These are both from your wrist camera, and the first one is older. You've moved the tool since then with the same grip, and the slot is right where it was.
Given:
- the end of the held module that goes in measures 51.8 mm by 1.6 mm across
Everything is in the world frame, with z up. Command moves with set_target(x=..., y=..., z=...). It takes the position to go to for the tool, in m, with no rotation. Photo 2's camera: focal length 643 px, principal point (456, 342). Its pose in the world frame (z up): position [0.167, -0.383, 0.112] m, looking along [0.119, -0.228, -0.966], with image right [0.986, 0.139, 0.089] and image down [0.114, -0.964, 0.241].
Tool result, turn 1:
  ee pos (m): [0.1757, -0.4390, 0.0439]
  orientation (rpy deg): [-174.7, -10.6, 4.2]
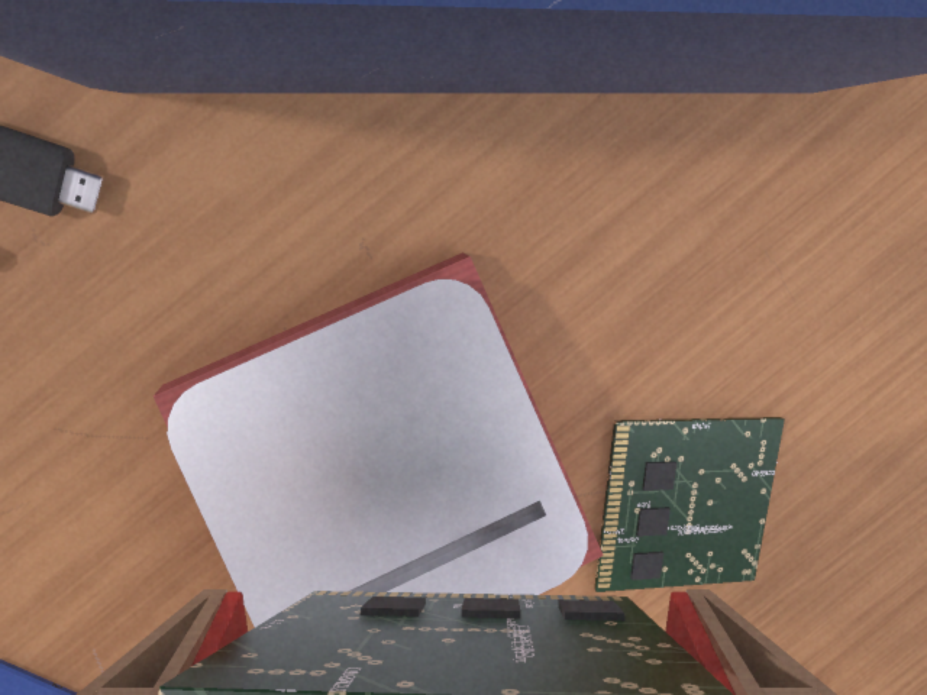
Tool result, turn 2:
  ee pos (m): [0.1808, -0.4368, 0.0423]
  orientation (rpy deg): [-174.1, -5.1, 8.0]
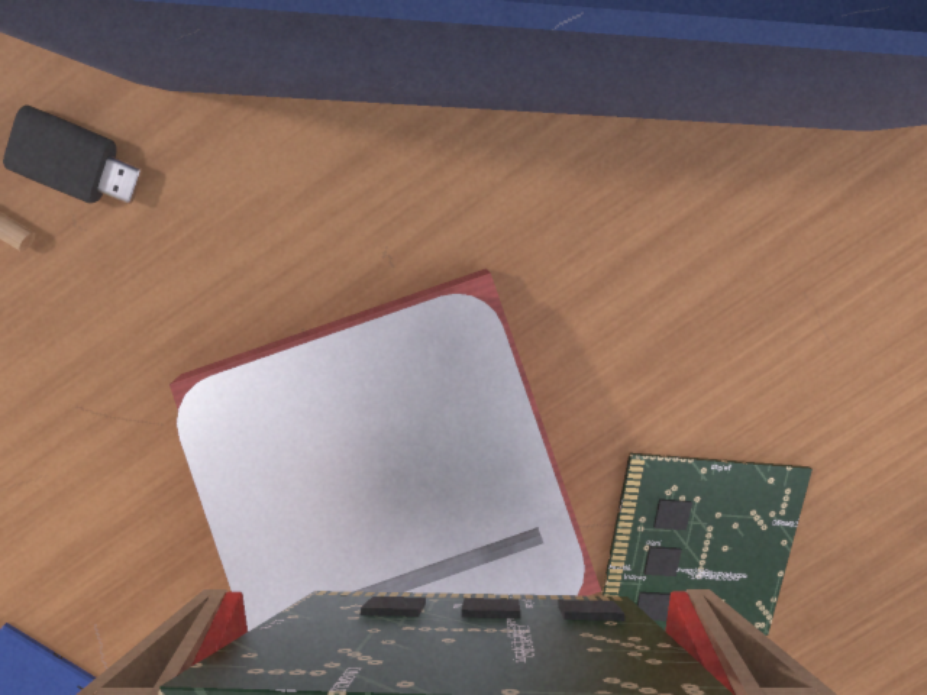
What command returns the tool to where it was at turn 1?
set_target(x=0.1757, y=-0.4390, z=0.0439)
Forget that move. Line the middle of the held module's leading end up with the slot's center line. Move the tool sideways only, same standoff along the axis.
set_target(x=0.1722, y=-0.4448, z=0.0432)
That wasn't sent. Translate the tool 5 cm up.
set_target(x=0.1808, y=-0.4368, z=0.0923)
